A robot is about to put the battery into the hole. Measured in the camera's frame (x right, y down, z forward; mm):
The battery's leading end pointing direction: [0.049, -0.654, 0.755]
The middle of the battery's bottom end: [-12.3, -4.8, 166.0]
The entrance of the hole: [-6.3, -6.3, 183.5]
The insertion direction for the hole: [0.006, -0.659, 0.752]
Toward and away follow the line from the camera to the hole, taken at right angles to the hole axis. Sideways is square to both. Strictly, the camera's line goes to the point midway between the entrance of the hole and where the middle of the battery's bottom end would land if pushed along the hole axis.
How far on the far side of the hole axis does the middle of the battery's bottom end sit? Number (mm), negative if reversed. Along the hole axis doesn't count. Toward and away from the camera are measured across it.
-9.9
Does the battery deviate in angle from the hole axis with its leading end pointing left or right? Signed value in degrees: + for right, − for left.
+3
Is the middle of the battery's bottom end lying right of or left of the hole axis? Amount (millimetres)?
left, 6.8 mm
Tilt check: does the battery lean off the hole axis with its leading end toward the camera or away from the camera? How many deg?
0°
